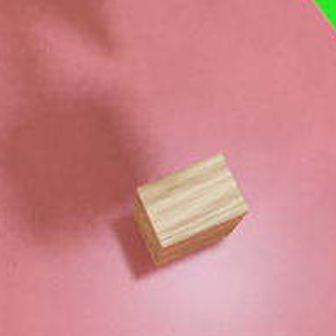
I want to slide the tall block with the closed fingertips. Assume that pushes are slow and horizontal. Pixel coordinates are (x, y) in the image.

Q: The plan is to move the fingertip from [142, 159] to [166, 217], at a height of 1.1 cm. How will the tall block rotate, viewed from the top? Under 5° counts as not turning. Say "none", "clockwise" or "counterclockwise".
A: counterclockwise
